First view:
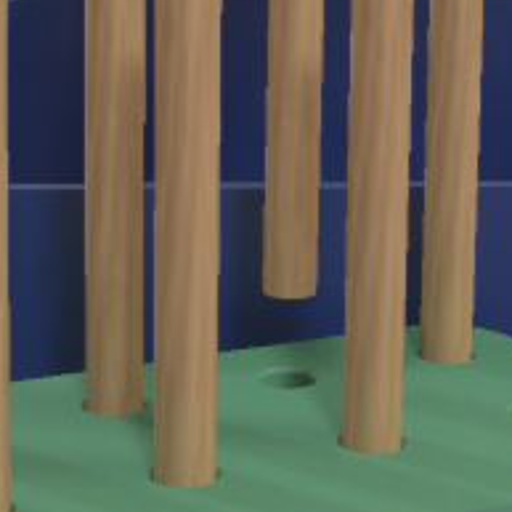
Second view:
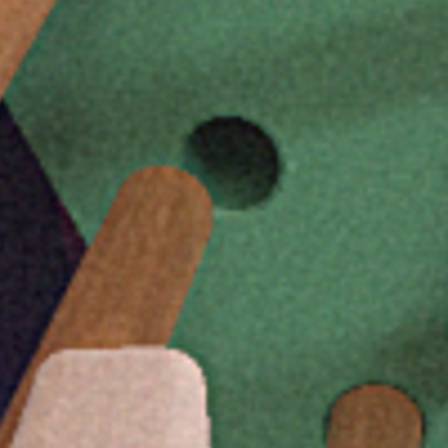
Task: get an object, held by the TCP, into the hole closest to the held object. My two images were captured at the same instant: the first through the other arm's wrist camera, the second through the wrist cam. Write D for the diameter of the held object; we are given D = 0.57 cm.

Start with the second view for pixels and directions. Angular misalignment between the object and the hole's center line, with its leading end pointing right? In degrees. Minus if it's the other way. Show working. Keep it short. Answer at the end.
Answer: Leading end at [163, 213]
20 mm back along its center line: [105, 343]
If it were straight, that would be at [117, 346]
The difference has a component of 12.6 px left
At about 20.02 px/mm, that's 12.6 / 20.02 = 0.6 mm
Its back end leans asin(0.6 / 20) = 2° that way, so its leading end points right
=> +2

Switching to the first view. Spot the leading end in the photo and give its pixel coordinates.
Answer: [289, 291]

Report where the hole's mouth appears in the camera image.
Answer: [287, 377]

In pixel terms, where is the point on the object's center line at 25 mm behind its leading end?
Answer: [295, 59]

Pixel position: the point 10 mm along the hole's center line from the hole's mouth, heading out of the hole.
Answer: [289, 286]

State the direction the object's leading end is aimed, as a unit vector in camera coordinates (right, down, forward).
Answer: [-0.03, 0.99, 0.12]

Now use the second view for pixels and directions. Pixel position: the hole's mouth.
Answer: [229, 165]

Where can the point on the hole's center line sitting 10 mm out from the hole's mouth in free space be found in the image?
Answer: [213, 222]

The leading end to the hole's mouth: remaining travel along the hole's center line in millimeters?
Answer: 8.5 mm

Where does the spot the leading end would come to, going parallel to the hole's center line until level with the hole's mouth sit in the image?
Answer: [180, 165]

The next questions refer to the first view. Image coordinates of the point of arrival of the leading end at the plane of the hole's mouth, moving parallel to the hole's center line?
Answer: [288, 368]
